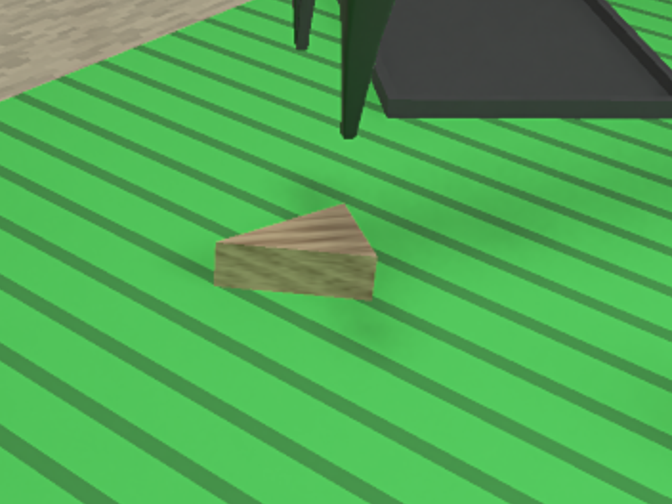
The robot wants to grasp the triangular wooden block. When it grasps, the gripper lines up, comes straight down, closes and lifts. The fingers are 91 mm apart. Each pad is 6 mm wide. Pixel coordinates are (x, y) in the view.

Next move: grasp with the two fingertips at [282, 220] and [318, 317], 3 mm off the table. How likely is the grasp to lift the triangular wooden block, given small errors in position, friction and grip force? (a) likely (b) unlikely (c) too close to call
a
